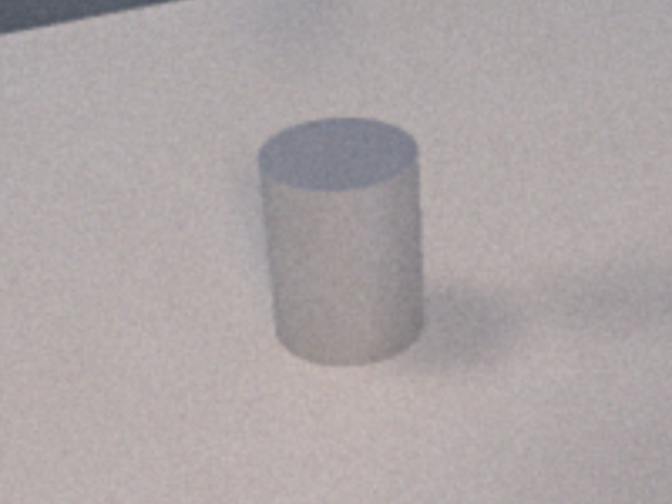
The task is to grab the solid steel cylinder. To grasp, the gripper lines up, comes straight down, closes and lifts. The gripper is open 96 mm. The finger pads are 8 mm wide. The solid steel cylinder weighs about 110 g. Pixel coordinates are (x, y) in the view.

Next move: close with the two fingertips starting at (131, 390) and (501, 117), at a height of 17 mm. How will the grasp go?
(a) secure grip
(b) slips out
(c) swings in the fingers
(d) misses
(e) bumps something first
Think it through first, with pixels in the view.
Way in: clear.
The fingers overlap it by 14 mm from their tips.
Width at the pads: 23 mm
Once gripped, the pads press on it head-on.
Weight: about 110 g
Center of mass: (344, 241), 1 mm horizontally from the middle of where it's gripped
The pads can hold that.
Answer: a
